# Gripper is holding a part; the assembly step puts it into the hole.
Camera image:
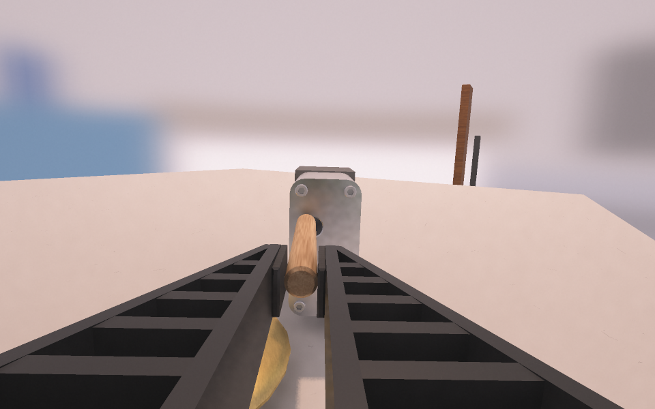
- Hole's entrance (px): (312, 227)
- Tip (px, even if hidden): (306, 223)
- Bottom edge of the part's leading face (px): (306, 230)
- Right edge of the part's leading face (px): (313, 222)
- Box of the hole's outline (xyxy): [302, 217, 322, 236]
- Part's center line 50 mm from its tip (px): (303, 260)
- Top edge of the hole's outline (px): (312, 217)
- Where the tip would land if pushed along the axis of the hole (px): (306, 219)

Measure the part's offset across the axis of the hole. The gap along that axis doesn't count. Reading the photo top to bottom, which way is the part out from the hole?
Toward the top

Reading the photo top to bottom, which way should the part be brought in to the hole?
Toward the bottom
